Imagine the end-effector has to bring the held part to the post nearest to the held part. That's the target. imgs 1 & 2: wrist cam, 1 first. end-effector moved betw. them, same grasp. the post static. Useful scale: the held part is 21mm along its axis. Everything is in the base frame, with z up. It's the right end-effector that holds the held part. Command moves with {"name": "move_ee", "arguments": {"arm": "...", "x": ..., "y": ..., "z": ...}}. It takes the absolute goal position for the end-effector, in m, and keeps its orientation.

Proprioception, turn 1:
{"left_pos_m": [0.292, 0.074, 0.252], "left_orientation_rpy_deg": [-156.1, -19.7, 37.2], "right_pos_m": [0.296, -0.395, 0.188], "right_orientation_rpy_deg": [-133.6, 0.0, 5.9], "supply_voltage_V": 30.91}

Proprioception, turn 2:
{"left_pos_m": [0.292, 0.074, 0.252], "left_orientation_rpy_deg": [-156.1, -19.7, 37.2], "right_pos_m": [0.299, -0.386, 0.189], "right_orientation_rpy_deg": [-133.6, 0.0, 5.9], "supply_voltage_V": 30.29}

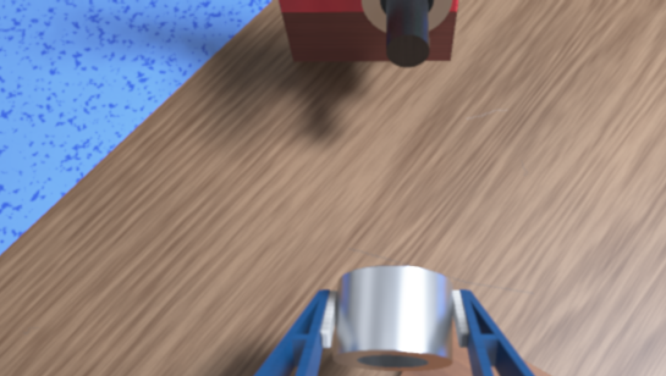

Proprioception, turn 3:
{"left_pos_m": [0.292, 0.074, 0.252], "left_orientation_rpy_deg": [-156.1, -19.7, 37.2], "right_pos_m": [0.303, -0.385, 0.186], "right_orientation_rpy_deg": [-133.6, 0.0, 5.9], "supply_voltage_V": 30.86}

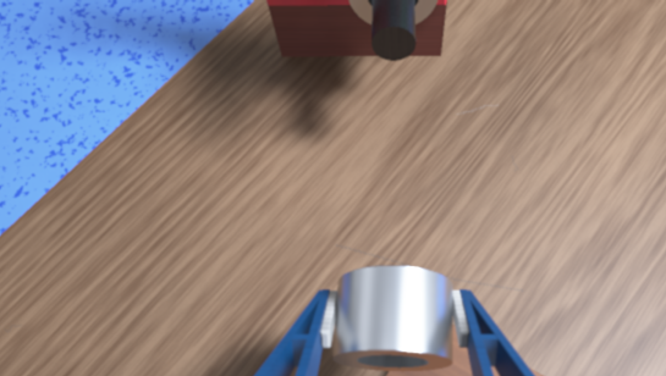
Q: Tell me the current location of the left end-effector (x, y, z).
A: [0.292, 0.074, 0.252]
